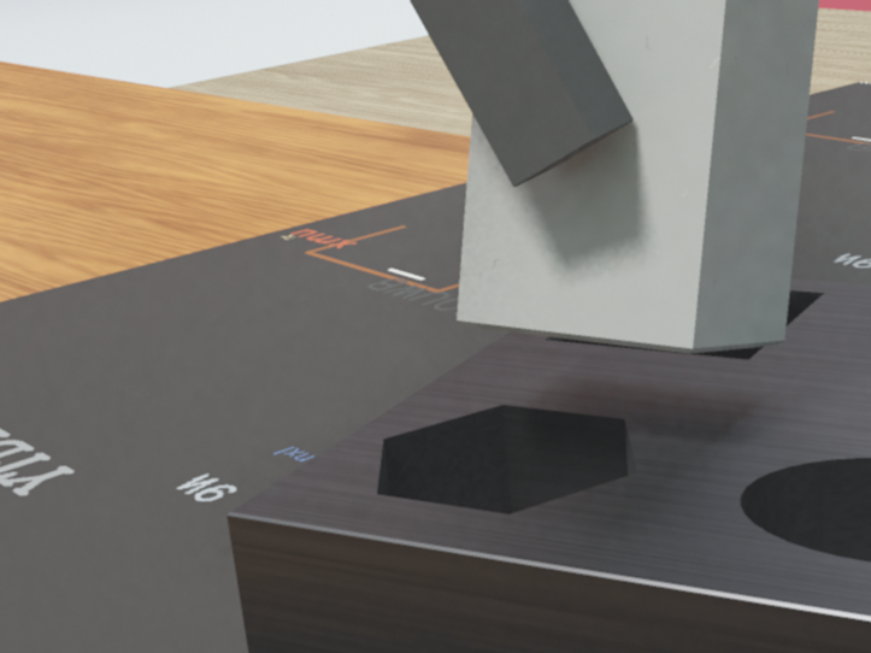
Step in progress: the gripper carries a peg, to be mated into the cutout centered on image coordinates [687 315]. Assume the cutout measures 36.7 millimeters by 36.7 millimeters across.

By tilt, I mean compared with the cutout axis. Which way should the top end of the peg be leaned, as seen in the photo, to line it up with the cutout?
Left
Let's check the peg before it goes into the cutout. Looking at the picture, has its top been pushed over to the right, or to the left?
Right
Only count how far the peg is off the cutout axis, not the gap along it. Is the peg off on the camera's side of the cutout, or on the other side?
the camera's side
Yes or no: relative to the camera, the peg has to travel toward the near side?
No
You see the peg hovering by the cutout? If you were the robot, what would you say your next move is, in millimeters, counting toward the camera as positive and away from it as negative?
-43.4 mm
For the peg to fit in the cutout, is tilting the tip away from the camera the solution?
Yes
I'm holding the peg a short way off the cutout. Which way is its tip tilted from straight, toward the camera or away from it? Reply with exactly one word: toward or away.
toward
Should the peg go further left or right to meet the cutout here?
right
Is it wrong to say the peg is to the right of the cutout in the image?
Yes
